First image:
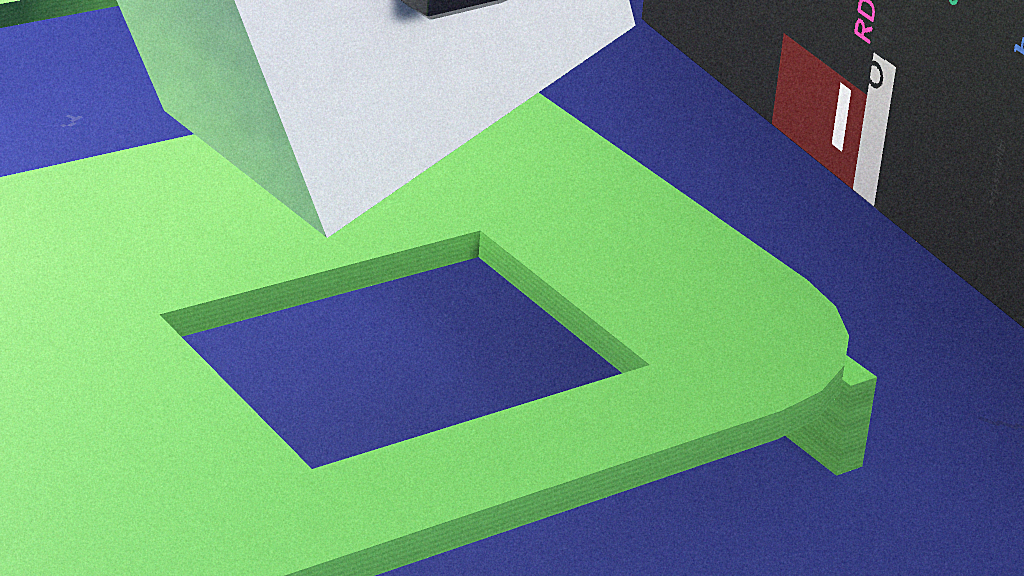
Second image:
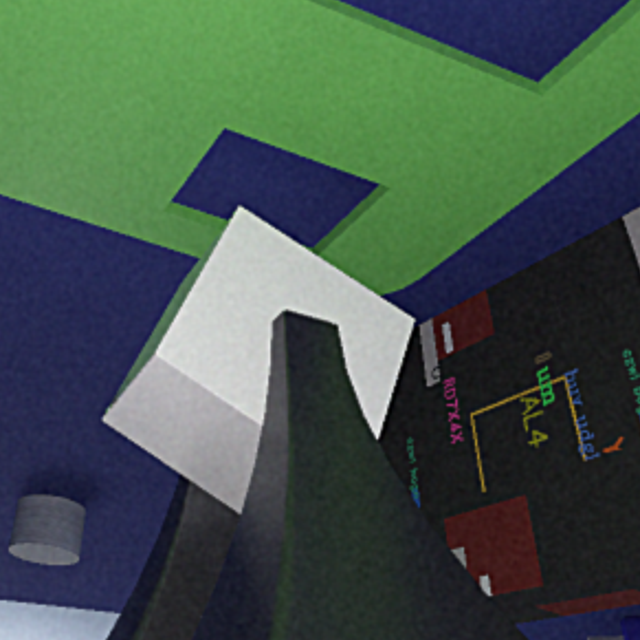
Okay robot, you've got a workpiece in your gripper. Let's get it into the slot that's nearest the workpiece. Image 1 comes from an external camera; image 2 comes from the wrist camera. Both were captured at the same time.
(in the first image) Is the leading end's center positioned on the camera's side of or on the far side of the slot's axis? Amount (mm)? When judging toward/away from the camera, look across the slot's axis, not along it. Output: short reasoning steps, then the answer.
The first image: leading end at (396, 70), slot at (403, 339)
The second image: leading end at (289, 298), slot at (272, 200)
Let g be the gap along the axis, d the offset away from the first image's camera, and s the offset to the right in the first image
s ≈ -1.6 mm
In the first image it looks 21.9 mm out along the axis: 0.85 g + 0.52 d = 21.9
In the second image it looks 2.8 mm across the axis (right is positive): 0.88 d + 0.48 s = 2.8
Solving: g = 23.3 mm, d = 4.1 mm
Final answer: far side, 4.1 mm
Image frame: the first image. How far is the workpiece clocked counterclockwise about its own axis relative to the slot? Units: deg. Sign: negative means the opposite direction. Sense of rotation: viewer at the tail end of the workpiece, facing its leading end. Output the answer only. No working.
+3
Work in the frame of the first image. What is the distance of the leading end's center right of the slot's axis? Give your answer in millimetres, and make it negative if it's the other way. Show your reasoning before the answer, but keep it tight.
Leading end at (396, 70), slot at (403, 339)
Gap along the axis ≈ 23.2 mm
Pushed straight in, it lands at (385, 314)
Its miss has a component of 19.1 px left
Scale that way ≈ 11.69 px/mm
Offset = 19.1 / 11.69 = 1.6 mm
Final answer: -1.6
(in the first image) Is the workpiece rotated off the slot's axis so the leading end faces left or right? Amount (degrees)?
right, 17°
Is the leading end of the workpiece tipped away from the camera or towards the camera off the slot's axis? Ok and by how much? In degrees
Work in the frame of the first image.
away, 13°
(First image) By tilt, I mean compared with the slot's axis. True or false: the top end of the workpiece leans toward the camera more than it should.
True
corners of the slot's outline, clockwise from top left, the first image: (159, 314), (480, 230), (649, 364), (311, 469)
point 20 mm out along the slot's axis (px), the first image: (413, 128)
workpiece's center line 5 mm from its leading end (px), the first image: (380, 22)
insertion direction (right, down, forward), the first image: [-0.06, 0.86, 0.50]
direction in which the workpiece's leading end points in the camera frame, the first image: [0.23, 0.71, 0.67]
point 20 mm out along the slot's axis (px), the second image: (272, 292)
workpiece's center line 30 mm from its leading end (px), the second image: (219, 452)
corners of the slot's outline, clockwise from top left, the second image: (224, 127), (390, 187), (312, 260), (163, 211)
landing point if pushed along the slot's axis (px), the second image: (287, 188)
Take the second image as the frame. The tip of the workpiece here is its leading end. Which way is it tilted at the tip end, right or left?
right
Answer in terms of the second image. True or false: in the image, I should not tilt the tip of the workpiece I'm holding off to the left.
False
